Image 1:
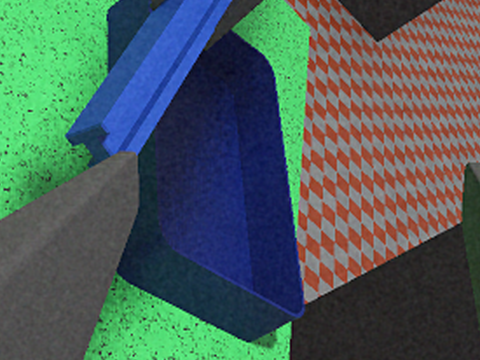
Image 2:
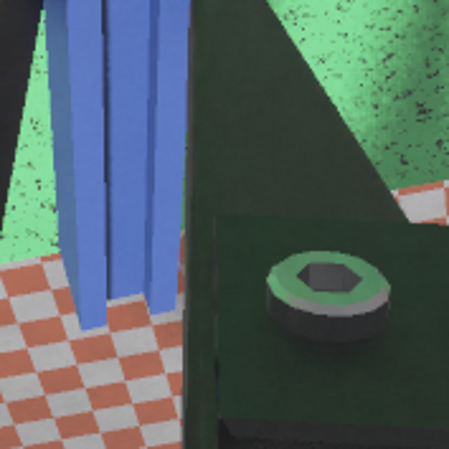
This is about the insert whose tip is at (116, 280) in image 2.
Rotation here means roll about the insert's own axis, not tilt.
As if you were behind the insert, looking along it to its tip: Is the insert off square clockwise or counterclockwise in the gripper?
counterclockwise
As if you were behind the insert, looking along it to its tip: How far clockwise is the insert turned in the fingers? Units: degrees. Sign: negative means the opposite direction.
-17
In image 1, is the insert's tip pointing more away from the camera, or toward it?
toward
